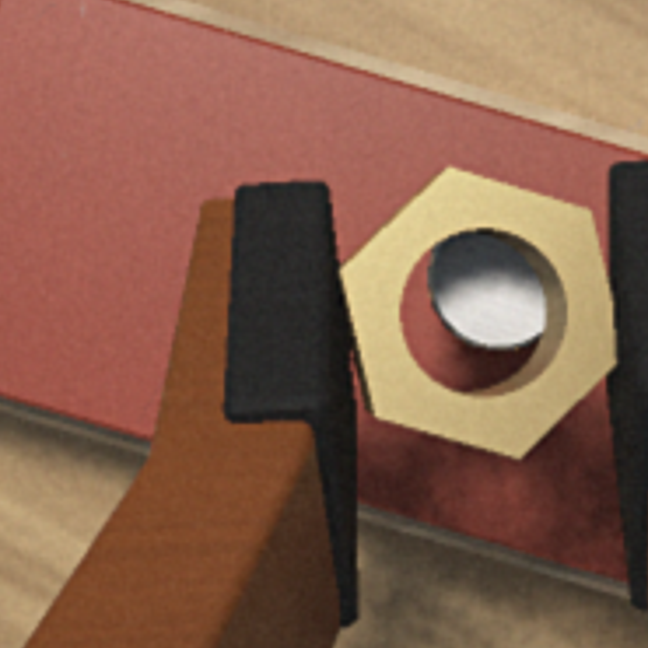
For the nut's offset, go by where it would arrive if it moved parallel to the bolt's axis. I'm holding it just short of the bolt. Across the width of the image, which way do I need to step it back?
To the right.
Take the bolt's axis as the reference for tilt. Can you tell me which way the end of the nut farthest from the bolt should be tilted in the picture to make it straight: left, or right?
Left
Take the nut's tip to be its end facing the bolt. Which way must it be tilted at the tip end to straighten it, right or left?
right
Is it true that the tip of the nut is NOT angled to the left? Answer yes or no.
no
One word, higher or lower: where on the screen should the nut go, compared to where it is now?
higher
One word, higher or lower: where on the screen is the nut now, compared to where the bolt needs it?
lower
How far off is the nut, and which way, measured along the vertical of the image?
2.3 mm toward the bottom
